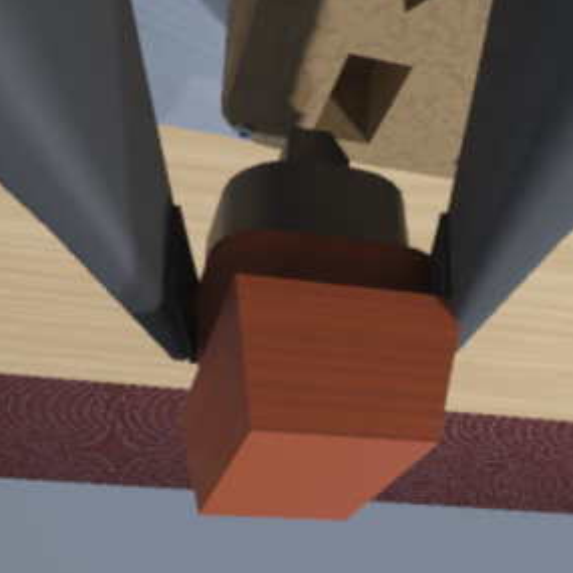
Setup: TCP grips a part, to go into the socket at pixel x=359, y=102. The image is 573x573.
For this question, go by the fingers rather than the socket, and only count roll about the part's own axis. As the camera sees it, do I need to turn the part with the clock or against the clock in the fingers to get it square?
against
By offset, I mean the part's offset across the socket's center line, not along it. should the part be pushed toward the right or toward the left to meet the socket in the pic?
toward the right
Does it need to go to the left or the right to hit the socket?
right
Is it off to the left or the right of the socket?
left
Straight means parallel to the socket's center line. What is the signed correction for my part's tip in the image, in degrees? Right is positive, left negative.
3°
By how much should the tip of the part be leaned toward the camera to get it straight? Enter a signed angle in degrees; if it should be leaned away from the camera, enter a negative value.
2°
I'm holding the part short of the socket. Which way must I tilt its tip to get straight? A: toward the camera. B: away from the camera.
A
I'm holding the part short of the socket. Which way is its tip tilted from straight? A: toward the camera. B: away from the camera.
B
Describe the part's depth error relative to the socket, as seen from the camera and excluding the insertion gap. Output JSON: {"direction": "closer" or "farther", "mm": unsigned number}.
{"direction": "farther", "mm": 10}
